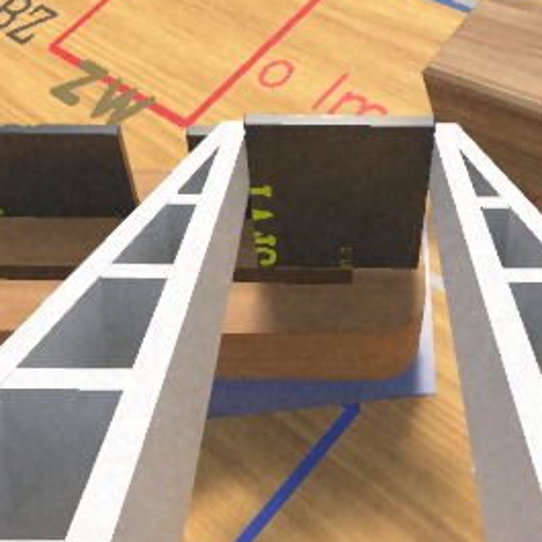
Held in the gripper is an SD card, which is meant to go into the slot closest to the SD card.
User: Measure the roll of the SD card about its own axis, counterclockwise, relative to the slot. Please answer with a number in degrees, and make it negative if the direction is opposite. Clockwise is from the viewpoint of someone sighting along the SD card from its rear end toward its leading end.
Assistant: 0.0

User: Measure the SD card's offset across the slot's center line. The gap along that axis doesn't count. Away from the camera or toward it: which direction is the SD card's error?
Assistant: Away from the camera.
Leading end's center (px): (338, 262)
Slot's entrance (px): (272, 274)
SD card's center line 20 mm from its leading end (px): (339, 179)
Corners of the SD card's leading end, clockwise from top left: (259, 256), (417, 257), (417, 269), (258, 267)
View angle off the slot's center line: 33.4 degrees
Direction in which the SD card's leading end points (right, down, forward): [-0.01, 0.62, 0.79]
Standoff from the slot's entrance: 1.5 mm
